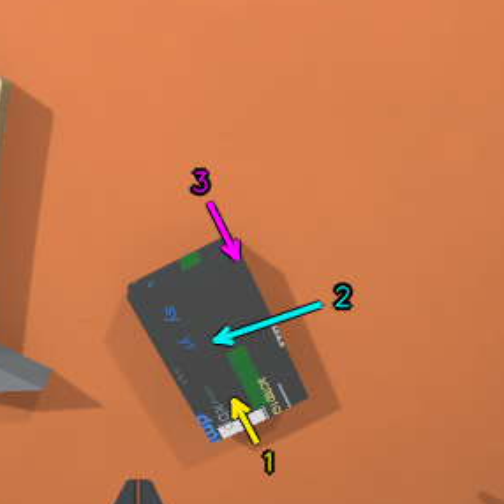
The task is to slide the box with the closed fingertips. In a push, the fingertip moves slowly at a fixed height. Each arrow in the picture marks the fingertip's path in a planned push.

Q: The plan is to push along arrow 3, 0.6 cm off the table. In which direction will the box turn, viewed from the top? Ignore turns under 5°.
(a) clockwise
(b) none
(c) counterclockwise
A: a
